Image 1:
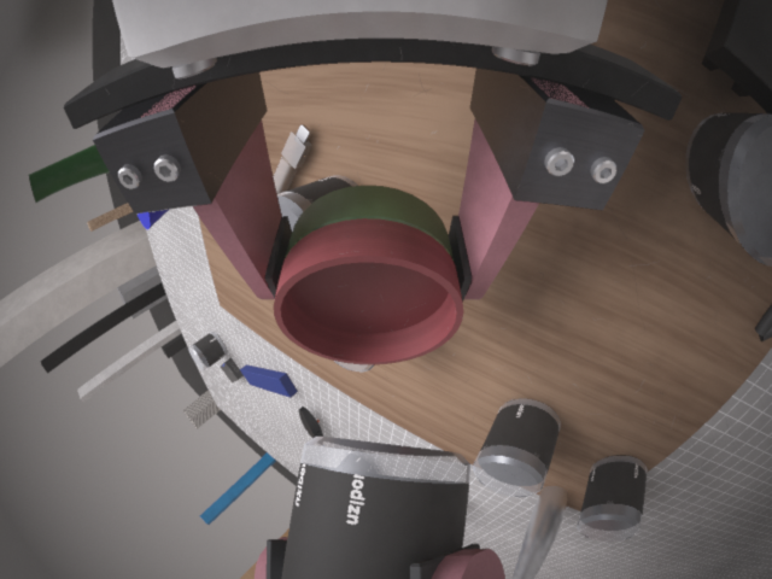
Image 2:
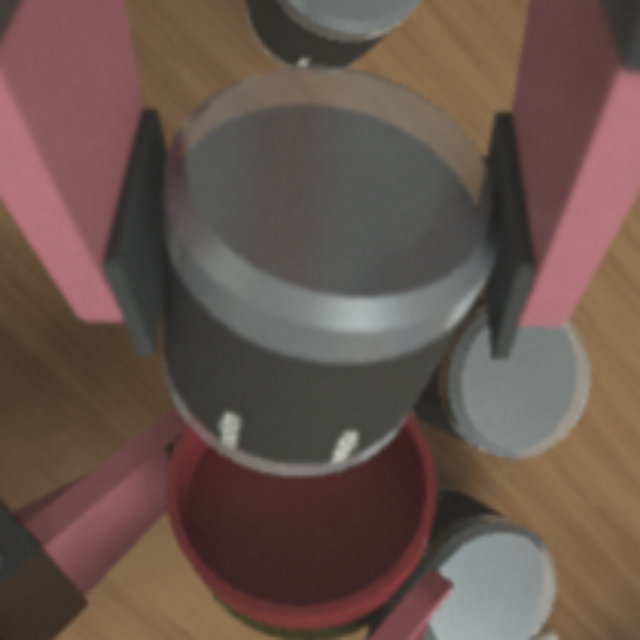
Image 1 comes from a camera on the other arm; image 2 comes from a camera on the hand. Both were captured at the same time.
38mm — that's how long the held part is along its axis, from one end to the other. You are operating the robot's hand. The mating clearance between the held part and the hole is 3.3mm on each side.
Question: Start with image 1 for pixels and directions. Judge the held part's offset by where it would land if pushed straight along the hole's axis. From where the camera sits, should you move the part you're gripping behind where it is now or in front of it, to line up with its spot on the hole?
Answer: In front
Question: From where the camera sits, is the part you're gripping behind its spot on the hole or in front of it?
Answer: Behind
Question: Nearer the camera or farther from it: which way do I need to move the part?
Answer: Nearer the camera.
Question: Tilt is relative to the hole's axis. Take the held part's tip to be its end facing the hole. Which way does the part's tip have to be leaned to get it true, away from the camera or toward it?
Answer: Away
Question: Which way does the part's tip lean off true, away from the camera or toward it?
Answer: Toward
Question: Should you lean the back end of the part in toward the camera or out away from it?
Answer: toward
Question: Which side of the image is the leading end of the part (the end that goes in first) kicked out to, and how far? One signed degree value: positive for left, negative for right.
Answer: -8°
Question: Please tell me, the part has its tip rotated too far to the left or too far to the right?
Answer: Too far to the right.
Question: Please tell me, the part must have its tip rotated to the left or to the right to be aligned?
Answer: To the left.
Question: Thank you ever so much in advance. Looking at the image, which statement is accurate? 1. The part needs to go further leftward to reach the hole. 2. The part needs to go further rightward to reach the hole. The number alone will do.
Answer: 1
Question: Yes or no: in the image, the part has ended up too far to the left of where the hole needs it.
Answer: No
